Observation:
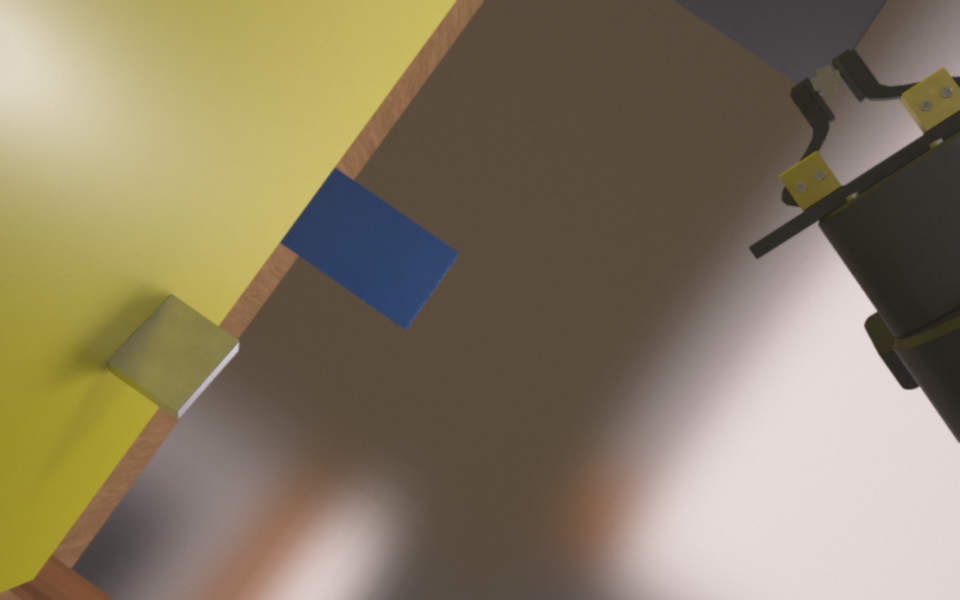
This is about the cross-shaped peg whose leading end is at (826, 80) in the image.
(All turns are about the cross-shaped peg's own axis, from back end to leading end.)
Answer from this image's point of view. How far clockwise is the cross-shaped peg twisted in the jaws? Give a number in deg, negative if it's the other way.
17
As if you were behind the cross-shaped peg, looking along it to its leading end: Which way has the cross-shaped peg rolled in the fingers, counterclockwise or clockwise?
Counterclockwise
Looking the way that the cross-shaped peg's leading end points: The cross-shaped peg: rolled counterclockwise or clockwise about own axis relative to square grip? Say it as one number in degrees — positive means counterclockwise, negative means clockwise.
17
